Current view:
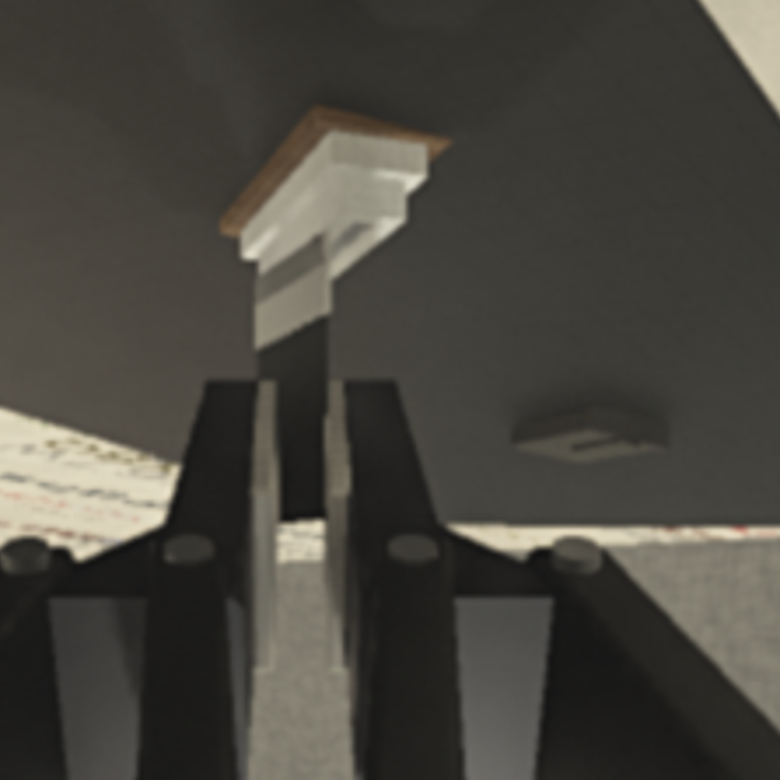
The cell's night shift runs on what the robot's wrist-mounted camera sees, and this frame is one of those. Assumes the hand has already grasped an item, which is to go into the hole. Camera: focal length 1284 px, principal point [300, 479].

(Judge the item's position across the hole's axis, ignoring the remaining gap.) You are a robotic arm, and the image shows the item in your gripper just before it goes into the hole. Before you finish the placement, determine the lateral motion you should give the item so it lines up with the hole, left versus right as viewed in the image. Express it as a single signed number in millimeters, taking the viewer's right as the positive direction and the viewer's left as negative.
+4.6 mm

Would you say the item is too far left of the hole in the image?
Yes

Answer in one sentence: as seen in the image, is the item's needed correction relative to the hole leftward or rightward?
Its needed correction is rightward.

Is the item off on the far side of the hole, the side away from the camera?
No

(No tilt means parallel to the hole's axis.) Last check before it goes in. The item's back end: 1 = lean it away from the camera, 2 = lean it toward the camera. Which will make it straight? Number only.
2
